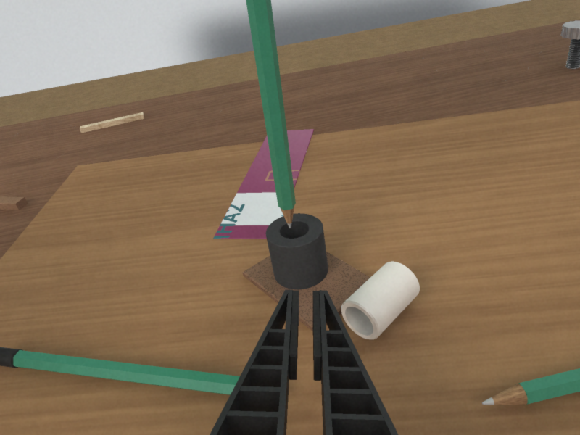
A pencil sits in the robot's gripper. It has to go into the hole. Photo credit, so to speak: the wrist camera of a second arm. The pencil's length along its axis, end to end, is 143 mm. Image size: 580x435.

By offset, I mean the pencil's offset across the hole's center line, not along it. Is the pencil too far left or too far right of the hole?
left
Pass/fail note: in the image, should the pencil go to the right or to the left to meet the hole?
To the right
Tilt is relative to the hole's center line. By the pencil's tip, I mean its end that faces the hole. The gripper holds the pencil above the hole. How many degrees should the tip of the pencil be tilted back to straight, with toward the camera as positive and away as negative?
+9°
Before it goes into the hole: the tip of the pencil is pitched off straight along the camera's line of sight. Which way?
Away from the lens
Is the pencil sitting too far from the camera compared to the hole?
No
